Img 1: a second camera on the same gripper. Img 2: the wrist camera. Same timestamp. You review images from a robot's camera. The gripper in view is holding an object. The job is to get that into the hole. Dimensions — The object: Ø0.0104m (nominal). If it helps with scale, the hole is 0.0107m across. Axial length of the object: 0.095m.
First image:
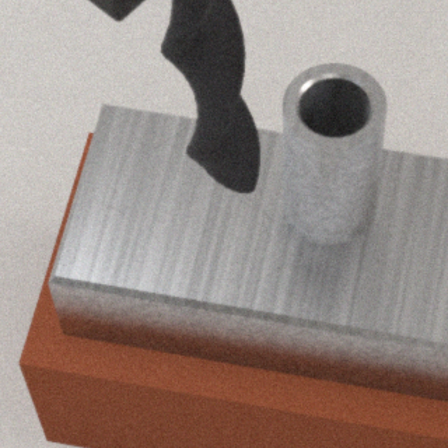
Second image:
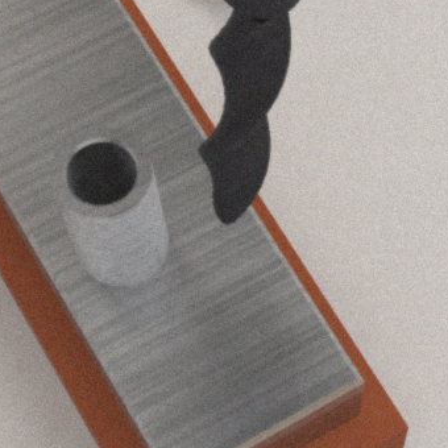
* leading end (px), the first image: [227, 170]
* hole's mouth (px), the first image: [334, 105]
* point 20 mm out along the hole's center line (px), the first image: [339, 16]
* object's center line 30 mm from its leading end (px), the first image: [204, 58]
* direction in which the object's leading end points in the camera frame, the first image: [0.07, 0.34, 0.94]
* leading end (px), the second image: [227, 194]
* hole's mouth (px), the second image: [101, 171]
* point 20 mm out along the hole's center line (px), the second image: [81, 105]
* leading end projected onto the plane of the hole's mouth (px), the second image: [227, 195]
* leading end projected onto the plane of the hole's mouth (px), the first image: [227, 172]
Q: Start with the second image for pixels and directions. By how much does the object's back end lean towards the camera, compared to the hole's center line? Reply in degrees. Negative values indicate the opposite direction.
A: 0
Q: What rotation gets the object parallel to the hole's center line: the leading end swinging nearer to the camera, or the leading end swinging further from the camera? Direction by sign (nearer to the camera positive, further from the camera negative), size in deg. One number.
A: 0
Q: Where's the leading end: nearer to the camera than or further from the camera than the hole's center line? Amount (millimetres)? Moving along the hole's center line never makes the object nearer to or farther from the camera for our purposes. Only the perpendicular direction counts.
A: nearer, 7.9 mm
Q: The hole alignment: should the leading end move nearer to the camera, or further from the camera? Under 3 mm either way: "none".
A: further
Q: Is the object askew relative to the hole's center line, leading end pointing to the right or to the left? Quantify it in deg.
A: left, 7°
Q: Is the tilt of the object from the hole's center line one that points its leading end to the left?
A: yes
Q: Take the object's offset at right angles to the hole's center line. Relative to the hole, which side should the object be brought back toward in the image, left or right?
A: Left
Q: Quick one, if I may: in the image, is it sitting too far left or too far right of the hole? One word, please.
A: right
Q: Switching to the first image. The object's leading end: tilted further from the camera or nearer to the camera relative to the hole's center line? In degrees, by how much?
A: further, 6°
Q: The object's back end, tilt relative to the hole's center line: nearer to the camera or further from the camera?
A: nearer
